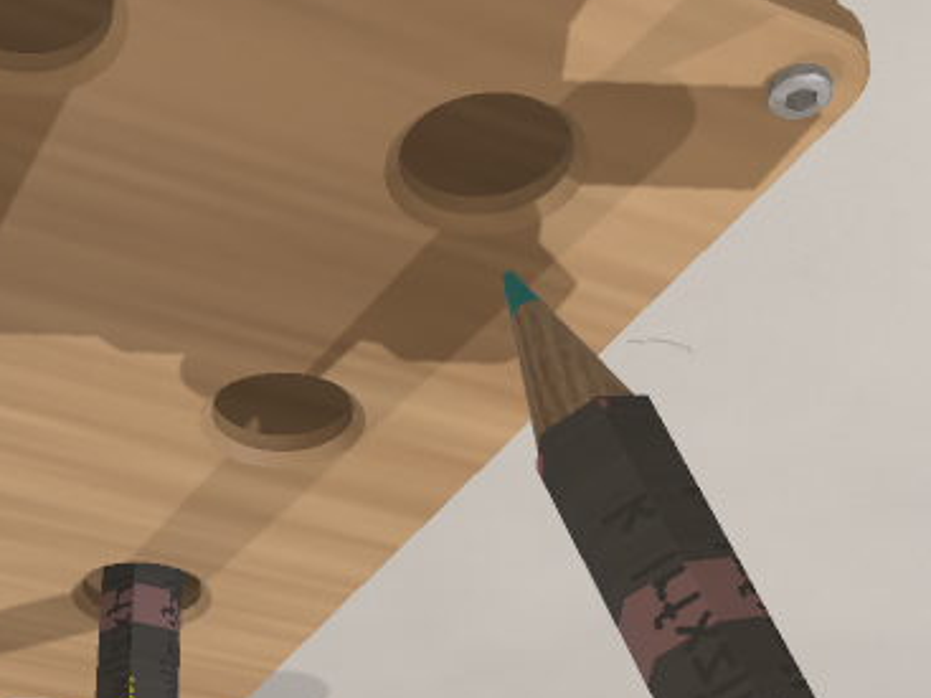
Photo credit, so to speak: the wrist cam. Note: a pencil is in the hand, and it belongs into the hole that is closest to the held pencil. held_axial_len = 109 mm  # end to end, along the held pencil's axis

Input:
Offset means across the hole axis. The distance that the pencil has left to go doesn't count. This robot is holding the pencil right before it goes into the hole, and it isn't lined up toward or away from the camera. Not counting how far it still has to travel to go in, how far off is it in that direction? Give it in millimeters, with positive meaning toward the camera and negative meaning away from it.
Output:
-2.2 mm
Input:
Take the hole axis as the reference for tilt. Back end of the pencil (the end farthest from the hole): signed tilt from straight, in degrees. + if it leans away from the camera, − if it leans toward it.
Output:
4°
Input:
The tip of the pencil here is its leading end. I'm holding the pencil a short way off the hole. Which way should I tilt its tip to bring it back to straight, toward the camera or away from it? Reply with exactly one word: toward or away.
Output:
away
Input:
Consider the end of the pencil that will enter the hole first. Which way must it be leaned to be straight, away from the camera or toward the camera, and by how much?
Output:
Away from the camera, 4°
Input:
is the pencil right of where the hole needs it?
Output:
yes
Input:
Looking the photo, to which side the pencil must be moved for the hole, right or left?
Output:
Left
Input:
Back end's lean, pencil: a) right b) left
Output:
a
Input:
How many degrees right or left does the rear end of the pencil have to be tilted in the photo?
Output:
20° left.
